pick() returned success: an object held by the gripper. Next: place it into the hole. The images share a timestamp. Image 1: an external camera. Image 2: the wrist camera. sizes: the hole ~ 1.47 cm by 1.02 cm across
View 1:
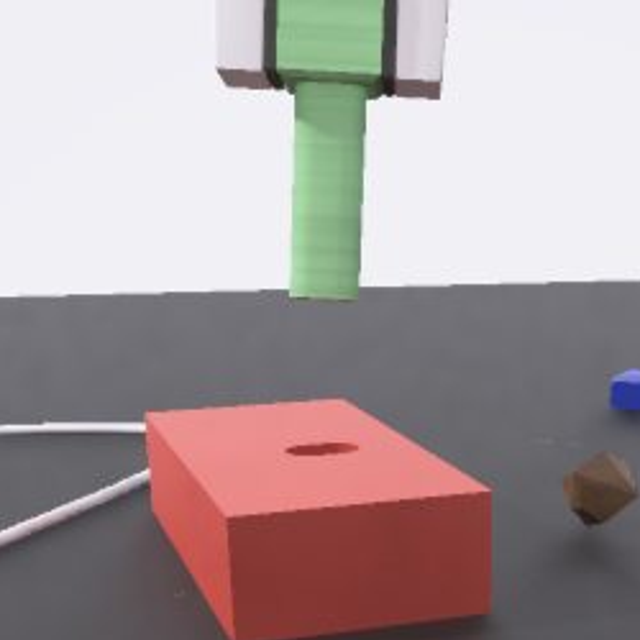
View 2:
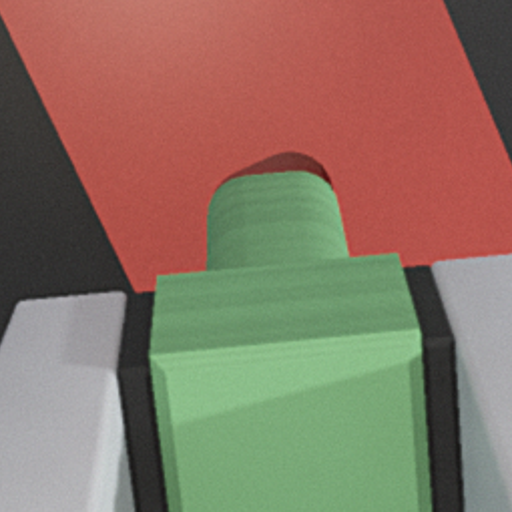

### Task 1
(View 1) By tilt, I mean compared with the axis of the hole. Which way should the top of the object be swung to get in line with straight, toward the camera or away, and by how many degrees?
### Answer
Toward the camera, 9°
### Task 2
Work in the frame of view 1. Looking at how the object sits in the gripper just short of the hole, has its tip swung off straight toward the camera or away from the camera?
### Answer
Its tip has swung 9° toward the camera.
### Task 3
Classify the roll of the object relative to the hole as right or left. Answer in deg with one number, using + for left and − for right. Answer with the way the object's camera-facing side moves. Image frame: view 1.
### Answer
19
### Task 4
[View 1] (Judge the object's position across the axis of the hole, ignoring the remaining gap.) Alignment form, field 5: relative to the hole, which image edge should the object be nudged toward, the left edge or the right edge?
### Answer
Left edge
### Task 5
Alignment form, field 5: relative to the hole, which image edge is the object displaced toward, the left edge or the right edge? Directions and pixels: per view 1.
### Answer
Right edge
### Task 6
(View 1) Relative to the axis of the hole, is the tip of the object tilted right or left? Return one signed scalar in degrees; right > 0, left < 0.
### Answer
-4
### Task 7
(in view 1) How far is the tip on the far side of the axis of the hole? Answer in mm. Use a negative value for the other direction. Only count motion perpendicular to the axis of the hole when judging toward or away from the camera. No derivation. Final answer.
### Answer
-4
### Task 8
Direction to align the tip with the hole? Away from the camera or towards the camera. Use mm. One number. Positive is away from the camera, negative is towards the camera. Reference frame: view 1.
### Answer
4
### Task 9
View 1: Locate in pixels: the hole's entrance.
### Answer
(322, 449)
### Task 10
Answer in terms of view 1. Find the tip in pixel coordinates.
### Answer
(324, 299)
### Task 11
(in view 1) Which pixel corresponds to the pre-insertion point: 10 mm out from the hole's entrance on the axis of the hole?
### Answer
(320, 398)
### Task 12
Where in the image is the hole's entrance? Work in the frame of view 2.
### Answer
(271, 203)
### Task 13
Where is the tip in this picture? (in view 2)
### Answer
(273, 214)
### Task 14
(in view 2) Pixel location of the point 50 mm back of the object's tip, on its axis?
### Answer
(295, 444)
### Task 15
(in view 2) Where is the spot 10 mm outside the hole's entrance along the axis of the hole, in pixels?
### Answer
(278, 218)
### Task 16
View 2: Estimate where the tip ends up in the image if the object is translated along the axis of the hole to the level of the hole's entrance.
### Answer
(253, 173)
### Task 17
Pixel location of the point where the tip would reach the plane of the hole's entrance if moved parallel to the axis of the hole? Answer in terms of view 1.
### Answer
(330, 453)
